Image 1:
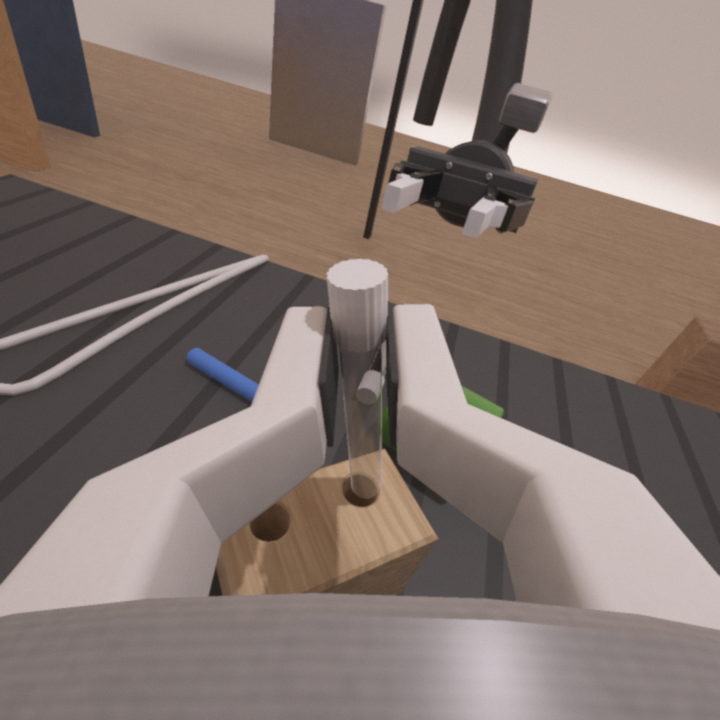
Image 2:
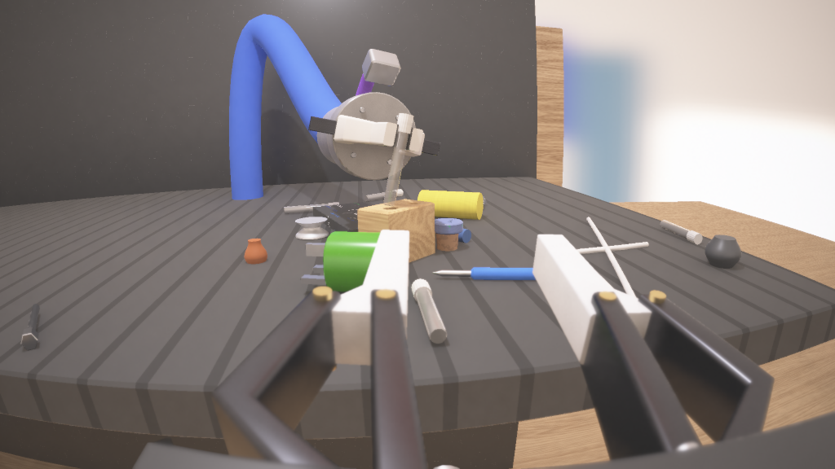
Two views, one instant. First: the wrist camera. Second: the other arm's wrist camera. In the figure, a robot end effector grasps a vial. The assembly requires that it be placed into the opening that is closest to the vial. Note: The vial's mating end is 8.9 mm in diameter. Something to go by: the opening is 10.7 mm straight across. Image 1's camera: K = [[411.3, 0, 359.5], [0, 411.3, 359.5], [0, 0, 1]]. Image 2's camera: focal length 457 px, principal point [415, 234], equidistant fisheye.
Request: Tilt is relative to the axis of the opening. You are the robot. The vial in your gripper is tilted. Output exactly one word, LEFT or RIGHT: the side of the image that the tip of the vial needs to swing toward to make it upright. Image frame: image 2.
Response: RIGHT
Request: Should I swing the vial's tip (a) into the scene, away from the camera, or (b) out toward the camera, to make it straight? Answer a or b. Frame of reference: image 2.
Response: a
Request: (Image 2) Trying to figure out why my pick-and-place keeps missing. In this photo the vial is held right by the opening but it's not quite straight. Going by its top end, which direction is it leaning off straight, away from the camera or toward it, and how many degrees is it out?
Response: Away from the camera, 5°
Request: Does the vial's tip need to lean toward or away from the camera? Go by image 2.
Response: It needs to lean away from the camera.
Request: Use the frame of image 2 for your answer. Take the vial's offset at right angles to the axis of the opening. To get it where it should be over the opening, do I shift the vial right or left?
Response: right
